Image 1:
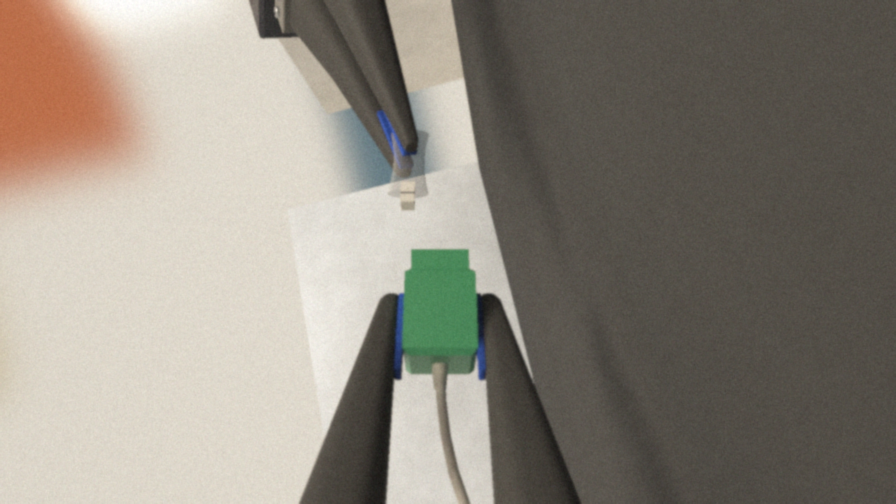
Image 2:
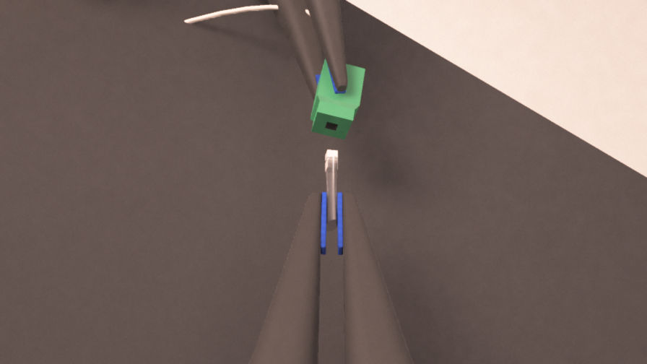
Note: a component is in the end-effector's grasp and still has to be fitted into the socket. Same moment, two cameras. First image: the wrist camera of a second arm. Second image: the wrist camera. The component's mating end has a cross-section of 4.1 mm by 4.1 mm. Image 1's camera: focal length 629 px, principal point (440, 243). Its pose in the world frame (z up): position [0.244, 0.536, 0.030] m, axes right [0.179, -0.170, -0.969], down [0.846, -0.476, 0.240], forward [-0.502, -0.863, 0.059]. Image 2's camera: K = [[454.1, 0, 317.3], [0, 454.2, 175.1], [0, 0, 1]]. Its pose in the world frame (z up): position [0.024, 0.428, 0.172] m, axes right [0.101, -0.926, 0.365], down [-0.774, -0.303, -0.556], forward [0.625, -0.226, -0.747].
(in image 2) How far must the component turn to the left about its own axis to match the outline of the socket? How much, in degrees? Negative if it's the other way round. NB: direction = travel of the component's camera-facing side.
-1
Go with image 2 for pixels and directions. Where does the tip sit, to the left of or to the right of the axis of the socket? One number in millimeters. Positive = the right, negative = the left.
1.9
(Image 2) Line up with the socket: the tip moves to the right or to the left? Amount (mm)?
1.9 mm left
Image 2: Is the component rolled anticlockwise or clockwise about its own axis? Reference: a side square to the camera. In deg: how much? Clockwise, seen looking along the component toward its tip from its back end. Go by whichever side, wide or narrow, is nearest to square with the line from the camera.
Unclear from this view: somewhere between 44° clockwise and 1° clockwise. A closer look or another angle would help.
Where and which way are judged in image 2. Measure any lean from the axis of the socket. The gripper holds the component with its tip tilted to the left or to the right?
The tip is tilted to the left.
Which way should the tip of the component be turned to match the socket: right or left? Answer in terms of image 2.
Right
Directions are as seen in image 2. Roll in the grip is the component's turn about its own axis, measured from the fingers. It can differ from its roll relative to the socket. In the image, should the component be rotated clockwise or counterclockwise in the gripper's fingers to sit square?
counterclockwise
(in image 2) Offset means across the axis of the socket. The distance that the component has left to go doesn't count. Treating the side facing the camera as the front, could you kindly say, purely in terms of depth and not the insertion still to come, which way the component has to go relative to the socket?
Toward the back
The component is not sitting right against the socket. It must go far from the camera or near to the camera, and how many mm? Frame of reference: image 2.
Far from the camera, by 9.3 mm.
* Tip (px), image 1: (407, 205)
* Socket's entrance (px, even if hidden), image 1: (440, 262)
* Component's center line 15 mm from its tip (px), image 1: (408, 168)
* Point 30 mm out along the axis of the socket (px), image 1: (440, 172)
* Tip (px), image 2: (331, 152)
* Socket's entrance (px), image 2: (331, 126)
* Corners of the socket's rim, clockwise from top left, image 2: (327, 122), (337, 124), (335, 130), (325, 128)
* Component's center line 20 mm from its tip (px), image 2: (331, 199)
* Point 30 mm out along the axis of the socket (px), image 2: (320, 187)
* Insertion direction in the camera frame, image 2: [0.17, -0.86, 0.48]
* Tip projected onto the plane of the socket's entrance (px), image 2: (338, 114)
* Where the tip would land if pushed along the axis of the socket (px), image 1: (405, 263)
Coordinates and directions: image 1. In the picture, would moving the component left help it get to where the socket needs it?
No
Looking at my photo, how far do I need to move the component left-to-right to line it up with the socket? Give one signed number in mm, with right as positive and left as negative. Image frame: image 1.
+9.4 mm
